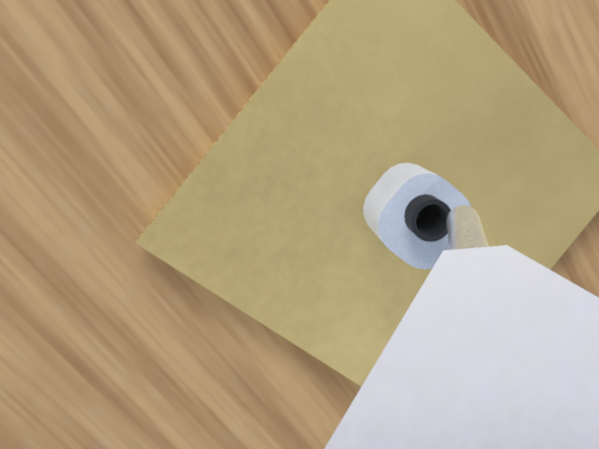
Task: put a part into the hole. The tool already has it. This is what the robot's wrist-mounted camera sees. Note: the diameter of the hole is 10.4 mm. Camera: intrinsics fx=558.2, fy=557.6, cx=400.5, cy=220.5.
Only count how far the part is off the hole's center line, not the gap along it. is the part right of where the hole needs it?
yes

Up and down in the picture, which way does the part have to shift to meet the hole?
Down

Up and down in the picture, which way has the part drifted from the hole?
Up

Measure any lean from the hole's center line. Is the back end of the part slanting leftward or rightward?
It slants leftward.

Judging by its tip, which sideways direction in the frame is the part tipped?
Right
